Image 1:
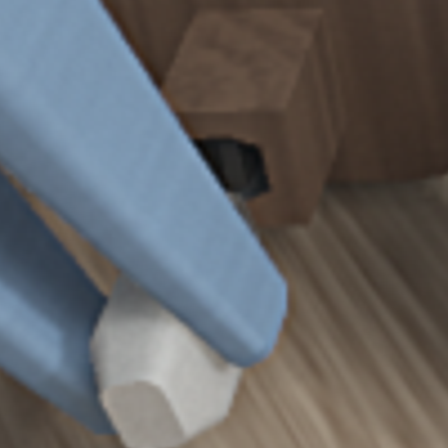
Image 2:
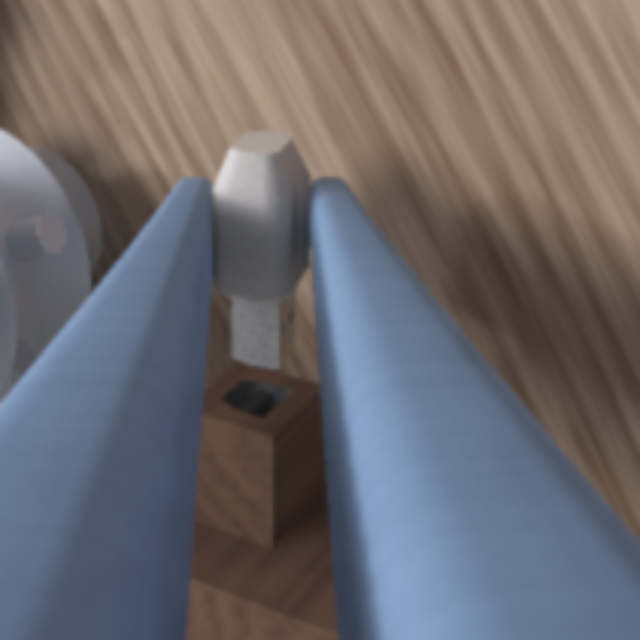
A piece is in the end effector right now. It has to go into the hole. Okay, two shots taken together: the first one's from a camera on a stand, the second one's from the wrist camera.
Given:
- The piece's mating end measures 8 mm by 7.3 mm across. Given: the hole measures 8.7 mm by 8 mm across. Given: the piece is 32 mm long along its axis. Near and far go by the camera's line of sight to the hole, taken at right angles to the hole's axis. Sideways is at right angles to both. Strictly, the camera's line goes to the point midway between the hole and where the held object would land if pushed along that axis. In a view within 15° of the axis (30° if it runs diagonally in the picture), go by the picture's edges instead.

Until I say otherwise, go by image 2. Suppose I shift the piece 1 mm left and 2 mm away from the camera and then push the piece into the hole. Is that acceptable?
No. That move goes the wrong way. Roll the piece 13 deg clockwise, as seen from its rear end. Move the piece 1 mm left and 2 mm toward the camera. Then push it straight in.
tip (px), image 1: [220, 220]
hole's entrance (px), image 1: [231, 169]
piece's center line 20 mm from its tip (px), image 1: [174, 339]
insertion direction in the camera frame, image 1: [0.13, -0.54, 0.83]
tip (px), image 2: [262, 353]
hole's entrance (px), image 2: [254, 396]
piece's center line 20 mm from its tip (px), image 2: [262, 224]
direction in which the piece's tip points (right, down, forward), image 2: [0.01, 0.95, 0.32]
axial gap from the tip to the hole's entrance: 6 mm
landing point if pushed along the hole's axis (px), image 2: [262, 389]
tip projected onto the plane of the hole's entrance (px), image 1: [234, 186]
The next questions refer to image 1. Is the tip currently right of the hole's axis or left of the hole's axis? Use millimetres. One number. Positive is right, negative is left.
+1
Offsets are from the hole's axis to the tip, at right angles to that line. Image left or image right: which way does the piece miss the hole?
Image right
